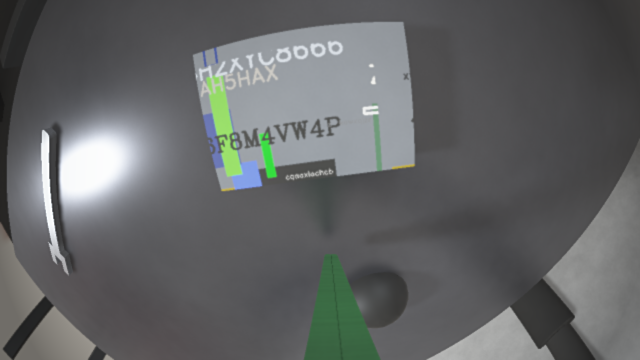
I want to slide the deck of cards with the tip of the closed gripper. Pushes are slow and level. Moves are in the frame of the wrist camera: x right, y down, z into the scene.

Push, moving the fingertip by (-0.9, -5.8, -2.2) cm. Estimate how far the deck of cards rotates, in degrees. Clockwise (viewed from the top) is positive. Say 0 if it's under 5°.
0
